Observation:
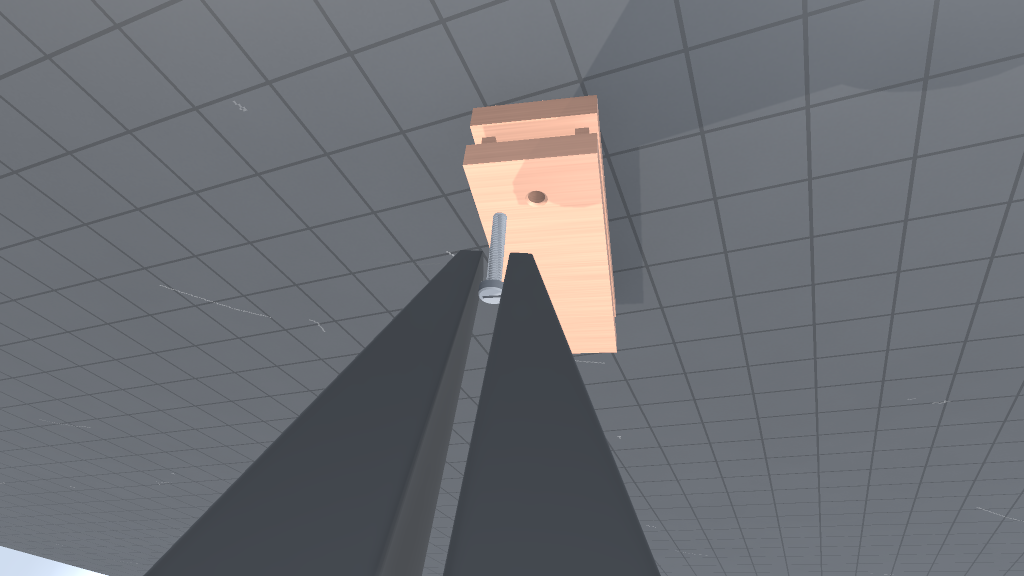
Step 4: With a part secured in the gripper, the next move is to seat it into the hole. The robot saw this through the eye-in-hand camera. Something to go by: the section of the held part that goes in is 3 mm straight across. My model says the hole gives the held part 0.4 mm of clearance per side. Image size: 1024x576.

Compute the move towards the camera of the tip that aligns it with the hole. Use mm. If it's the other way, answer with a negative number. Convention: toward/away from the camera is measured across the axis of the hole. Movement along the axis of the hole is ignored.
-1.6

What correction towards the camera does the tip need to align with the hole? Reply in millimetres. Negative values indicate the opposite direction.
-1.6

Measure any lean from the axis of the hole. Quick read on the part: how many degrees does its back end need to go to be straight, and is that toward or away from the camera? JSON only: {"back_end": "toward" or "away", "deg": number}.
{"back_end": "toward", "deg": 2}

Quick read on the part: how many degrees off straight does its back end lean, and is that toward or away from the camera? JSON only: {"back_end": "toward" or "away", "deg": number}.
{"back_end": "away", "deg": 2}

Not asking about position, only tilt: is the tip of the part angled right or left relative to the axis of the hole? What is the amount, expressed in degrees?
Left, 1°

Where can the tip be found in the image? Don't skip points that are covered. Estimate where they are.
(500, 216)

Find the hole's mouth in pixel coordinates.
(536, 198)

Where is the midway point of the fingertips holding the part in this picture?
(496, 264)

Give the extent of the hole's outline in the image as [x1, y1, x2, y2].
[527, 192, 545, 204]

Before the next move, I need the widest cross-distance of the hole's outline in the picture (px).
17 px

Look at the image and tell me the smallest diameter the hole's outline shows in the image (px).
12 px

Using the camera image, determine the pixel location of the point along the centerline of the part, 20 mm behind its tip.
(492, 296)

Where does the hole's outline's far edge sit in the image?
(535, 204)

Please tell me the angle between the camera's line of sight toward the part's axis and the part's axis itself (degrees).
49°

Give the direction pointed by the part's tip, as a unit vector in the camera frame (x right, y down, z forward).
[0.06, -0.82, 0.56]

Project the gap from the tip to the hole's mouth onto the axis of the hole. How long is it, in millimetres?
7.7 mm

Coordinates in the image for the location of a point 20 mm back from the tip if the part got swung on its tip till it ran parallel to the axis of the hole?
(490, 294)

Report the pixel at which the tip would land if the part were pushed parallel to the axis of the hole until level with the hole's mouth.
(503, 190)
